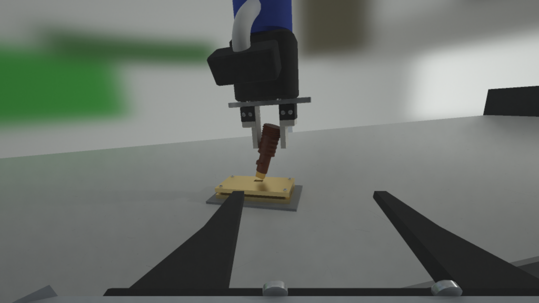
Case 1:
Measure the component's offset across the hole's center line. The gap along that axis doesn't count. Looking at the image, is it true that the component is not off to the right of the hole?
No
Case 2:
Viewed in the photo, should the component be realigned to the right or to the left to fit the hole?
Left
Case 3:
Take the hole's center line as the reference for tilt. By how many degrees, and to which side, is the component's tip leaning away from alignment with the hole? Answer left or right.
17 degrees, left
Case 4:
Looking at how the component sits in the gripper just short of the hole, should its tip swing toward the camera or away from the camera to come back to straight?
Its tip should swing 7° toward the camera.
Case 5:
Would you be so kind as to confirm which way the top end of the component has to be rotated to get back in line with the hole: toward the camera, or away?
Away
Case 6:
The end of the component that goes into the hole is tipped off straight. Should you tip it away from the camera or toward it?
toward
